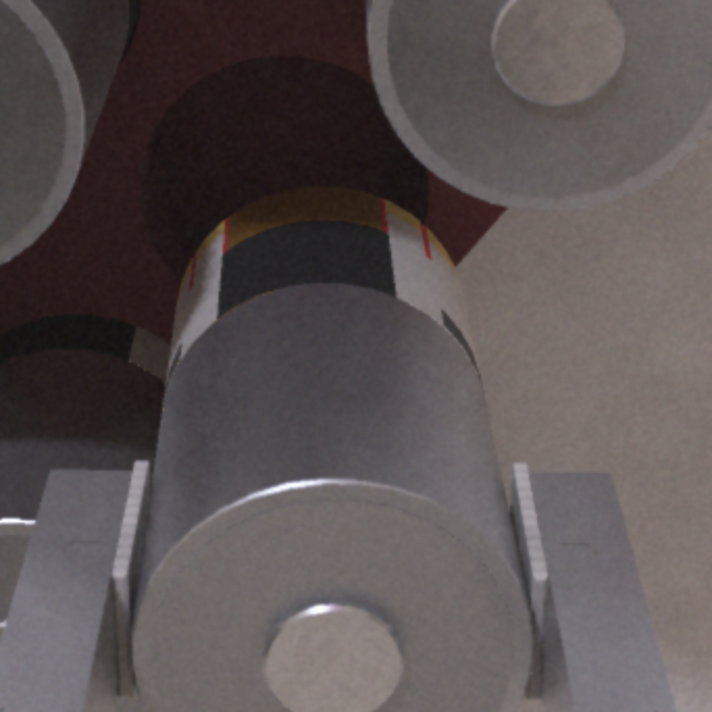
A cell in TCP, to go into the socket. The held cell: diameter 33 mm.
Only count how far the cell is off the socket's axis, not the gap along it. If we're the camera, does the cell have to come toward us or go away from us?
toward us
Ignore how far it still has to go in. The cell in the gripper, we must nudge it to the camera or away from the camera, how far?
To the camera, 11 mm.
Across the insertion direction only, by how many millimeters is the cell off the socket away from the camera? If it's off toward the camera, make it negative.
+11 mm
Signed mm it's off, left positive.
-5 mm
